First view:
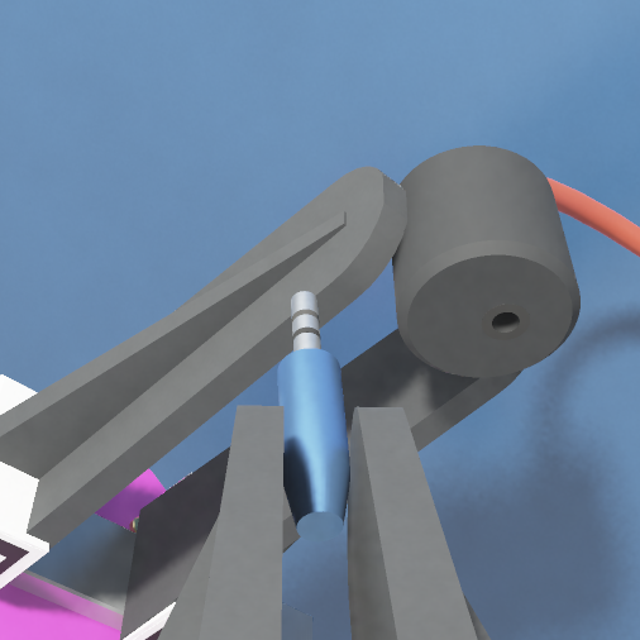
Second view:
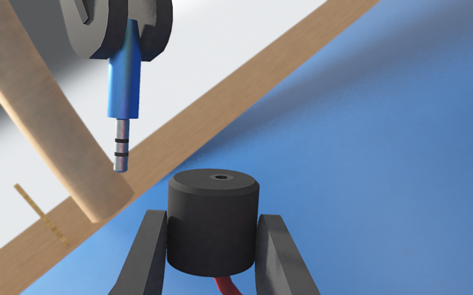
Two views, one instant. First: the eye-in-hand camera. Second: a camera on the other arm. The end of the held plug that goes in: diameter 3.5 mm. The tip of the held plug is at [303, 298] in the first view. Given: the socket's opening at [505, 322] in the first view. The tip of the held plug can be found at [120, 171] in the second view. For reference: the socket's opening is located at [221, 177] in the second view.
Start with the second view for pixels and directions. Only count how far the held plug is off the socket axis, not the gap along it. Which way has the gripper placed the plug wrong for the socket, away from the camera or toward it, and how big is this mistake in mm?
Toward the camera, 11.4 mm.
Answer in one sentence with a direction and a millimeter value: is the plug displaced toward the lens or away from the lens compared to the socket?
It is displaced 11.4 mm toward the lens.
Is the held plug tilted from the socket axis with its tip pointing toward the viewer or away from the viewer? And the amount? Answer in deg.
3° toward
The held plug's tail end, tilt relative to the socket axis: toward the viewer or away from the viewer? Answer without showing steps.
away
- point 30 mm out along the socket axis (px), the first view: [537, 488]
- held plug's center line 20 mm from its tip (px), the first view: [311, 406]
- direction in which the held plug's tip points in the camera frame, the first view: [-0.11, -0.62, 0.78]
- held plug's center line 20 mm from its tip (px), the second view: [123, 93]
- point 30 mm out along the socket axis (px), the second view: [227, 73]
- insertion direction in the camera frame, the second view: [-0.05, 0.98, 0.19]
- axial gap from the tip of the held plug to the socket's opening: 4.0 mm
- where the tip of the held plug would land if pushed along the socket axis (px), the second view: [120, 186]
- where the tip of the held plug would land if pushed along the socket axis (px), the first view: [304, 279]
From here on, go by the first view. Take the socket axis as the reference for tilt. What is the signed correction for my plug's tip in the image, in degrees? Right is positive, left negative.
3°
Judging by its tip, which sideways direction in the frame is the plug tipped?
Left
